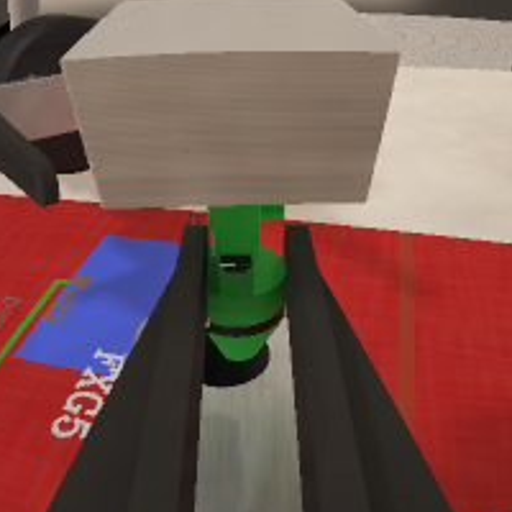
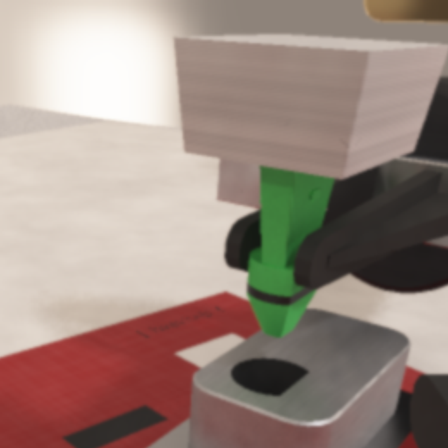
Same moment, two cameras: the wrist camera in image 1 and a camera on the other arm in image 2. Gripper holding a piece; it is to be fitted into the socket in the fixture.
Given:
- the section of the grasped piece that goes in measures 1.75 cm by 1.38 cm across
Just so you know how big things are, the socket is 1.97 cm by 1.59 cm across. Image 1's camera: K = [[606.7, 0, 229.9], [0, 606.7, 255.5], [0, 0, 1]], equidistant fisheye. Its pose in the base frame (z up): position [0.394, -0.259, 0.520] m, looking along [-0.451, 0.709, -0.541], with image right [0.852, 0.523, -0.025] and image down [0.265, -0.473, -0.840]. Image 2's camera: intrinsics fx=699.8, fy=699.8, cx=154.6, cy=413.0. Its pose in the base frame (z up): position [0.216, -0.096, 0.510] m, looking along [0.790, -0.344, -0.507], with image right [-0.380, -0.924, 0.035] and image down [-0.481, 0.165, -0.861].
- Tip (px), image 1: (238, 346)
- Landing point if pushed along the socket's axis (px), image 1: (238, 377)
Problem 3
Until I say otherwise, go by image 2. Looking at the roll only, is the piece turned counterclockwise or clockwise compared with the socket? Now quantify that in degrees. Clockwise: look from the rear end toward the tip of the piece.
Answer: 0 deg
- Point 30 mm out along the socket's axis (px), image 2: (288, 252)
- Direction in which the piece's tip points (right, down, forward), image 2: [-0.03, 0.86, 0.51]
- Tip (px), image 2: (278, 330)
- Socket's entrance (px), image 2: (272, 376)
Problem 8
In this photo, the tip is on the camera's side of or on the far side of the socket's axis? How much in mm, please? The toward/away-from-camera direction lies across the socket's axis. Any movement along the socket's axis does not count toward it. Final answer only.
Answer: 7.8 mm to the far side
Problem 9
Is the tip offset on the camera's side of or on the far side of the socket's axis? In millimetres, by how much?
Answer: 7.8 mm to the far side
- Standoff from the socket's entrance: 8.3 mm
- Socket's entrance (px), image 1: (223, 354)
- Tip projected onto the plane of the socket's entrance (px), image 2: (274, 362)
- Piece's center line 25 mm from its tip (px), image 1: (235, 235)
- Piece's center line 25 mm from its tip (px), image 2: (292, 227)
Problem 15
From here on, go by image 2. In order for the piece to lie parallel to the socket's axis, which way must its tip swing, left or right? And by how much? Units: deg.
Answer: 0 deg
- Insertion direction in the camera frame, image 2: [-0.04, 0.86, 0.51]
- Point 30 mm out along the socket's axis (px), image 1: (218, 231)
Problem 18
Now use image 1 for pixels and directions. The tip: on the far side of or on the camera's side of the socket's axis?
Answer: Camera's side
